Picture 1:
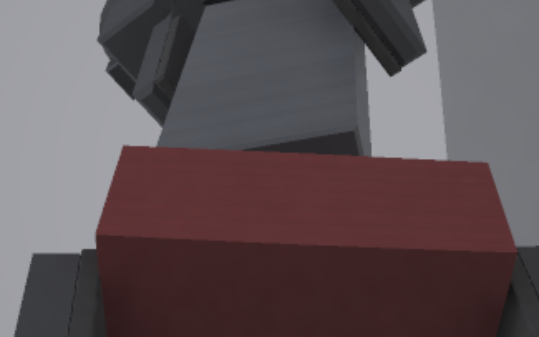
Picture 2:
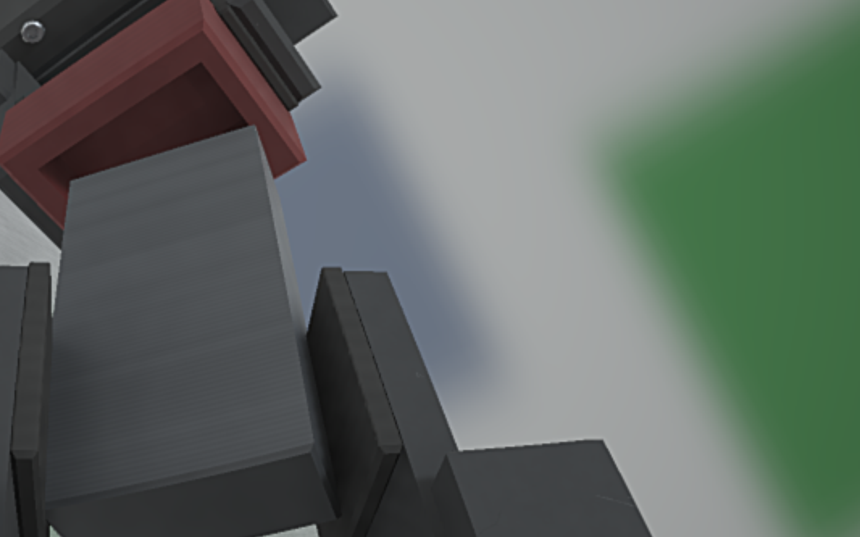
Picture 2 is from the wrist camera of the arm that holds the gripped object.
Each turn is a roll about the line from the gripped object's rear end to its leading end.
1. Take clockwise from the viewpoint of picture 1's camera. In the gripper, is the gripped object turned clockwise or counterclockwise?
clockwise
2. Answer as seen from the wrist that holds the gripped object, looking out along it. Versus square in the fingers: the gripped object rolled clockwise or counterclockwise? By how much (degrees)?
counterclockwise, 24°
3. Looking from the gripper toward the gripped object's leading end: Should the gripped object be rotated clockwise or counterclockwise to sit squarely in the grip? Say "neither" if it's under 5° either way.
clockwise
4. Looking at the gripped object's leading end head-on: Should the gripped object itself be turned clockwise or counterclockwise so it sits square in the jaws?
counterclockwise
